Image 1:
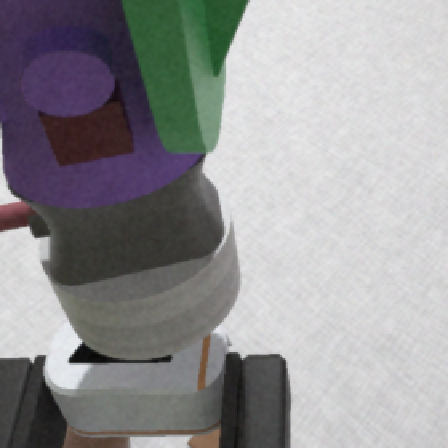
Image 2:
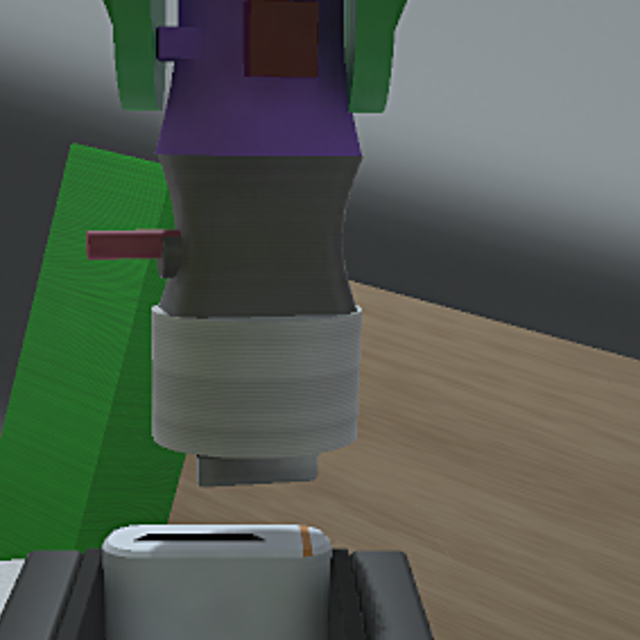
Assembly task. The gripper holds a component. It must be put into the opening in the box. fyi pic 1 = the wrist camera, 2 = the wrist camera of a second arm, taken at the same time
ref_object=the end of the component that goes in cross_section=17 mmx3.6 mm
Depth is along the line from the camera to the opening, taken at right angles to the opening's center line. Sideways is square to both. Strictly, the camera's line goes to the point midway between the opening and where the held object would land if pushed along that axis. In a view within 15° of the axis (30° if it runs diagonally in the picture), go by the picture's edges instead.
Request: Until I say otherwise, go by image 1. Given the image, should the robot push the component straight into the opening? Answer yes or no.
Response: No. Tilt the component's rear end 4° away from the viewer, pivoting on its leading end. Roll it 14° clockwise, as seen from its rear end. Move the component 8.3 mm to the left. Then push it straight in.
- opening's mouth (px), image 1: (121, 350)
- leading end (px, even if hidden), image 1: (162, 308)
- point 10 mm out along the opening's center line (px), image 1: (109, 318)
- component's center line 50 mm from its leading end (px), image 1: (97, 102)
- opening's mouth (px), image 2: (200, 537)
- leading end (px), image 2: (255, 480)
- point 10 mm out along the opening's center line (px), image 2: (199, 465)
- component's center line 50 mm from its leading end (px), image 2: (260, 95)
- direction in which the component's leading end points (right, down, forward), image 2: [-0.01, 0.95, 0.31]
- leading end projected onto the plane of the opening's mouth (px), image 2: (255, 530)
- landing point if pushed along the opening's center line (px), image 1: (168, 331)
